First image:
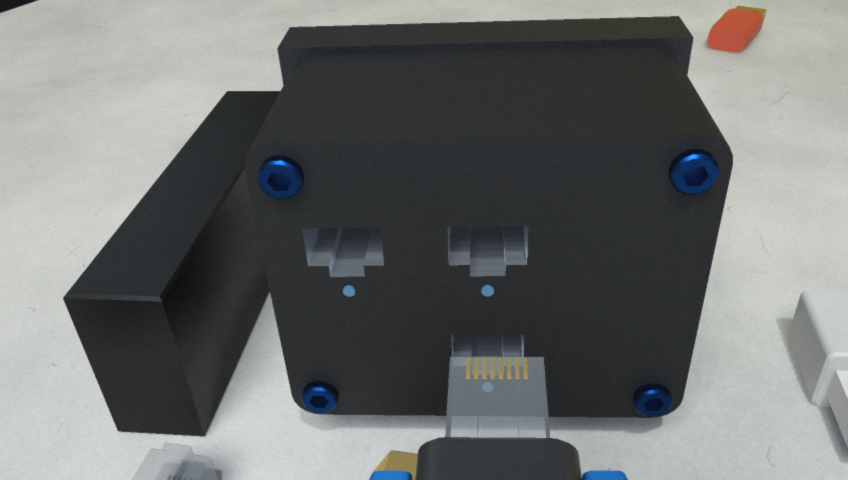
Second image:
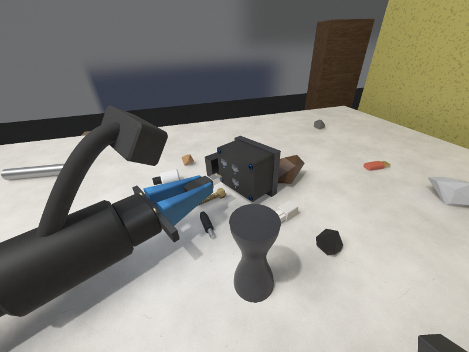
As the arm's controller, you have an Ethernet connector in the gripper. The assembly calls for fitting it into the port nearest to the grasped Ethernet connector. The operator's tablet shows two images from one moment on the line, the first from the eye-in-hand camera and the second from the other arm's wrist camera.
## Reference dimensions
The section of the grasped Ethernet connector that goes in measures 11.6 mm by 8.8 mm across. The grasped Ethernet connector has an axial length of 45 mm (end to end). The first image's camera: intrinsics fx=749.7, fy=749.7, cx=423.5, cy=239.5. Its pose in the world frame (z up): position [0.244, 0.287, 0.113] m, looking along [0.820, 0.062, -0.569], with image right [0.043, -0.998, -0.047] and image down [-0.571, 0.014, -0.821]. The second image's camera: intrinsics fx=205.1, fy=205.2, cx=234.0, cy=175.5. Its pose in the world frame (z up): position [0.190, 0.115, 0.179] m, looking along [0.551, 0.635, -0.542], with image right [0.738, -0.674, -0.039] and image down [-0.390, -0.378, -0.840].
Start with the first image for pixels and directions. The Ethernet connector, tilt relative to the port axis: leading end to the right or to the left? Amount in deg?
1 degree right

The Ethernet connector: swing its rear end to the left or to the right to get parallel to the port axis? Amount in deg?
1 degree right

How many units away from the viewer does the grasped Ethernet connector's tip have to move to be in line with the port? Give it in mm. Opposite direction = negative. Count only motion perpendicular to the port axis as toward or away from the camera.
-2

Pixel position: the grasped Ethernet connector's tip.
[497, 374]

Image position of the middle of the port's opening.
[487, 246]

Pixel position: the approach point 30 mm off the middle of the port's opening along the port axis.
[491, 389]

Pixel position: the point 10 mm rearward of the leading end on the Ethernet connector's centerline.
[497, 436]

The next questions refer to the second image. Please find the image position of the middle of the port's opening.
[234, 167]

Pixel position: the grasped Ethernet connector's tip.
[219, 176]

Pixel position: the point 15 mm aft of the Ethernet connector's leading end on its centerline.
[209, 181]

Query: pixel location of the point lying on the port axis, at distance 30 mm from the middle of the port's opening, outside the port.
[216, 176]

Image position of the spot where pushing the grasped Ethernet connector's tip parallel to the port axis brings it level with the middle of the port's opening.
[235, 169]

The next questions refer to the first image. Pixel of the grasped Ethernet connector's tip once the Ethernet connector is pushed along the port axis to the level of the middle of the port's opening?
[492, 255]
